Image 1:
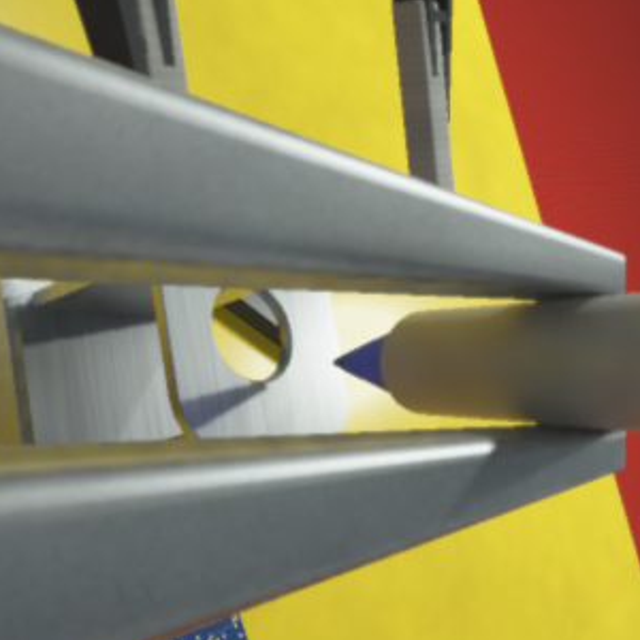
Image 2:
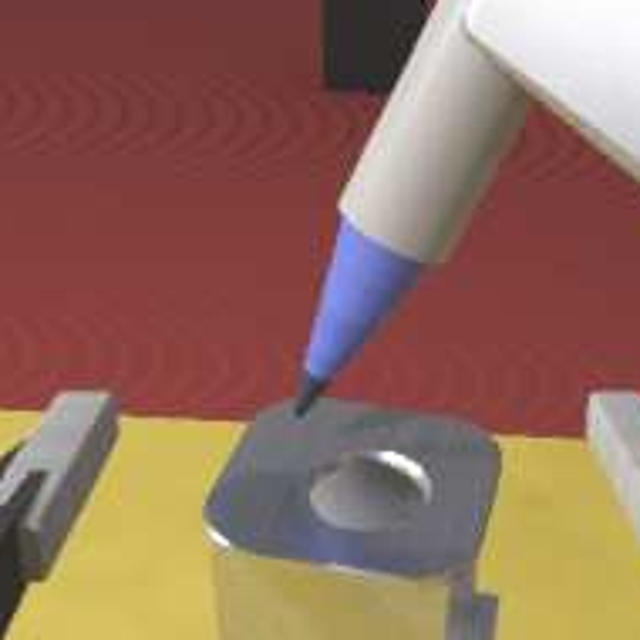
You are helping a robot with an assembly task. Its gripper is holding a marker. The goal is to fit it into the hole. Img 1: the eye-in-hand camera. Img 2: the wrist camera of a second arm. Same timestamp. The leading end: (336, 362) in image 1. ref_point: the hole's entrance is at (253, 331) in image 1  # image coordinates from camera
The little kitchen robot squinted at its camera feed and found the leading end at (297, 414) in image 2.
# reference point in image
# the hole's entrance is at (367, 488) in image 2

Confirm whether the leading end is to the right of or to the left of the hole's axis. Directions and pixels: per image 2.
Left
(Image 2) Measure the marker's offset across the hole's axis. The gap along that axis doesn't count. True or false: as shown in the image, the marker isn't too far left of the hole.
False
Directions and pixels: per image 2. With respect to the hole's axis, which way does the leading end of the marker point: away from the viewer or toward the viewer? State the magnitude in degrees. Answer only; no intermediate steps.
6.5° toward
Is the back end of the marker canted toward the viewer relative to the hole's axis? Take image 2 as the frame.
No
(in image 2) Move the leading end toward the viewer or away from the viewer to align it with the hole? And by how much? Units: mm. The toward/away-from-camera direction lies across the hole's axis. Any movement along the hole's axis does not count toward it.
11.0 mm toward
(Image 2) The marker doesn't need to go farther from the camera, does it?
No, it doesn't.
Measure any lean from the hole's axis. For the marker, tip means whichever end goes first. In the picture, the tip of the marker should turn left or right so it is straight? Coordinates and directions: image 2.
right
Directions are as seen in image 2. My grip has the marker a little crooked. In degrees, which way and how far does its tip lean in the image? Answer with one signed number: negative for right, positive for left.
25.6°
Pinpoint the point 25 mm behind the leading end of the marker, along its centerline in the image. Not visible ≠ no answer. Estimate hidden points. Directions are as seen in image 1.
(398, 362)
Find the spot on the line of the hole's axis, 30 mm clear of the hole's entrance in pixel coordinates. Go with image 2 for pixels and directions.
(369, 328)
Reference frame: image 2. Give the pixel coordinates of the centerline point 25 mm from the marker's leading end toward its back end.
(364, 286)
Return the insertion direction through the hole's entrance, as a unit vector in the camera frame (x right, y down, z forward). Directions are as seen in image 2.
[-0.06, 0.78, 0.62]
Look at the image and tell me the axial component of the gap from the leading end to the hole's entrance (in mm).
6.8
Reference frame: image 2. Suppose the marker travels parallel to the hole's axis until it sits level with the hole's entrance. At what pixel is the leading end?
(298, 447)
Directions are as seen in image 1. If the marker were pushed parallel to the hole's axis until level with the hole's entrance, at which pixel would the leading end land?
(310, 370)
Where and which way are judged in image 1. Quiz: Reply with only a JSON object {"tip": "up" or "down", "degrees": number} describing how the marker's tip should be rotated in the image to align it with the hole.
{"tip": "down", "degrees": 6.6}
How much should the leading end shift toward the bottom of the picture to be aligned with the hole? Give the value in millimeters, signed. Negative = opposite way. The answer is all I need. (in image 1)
-10.7
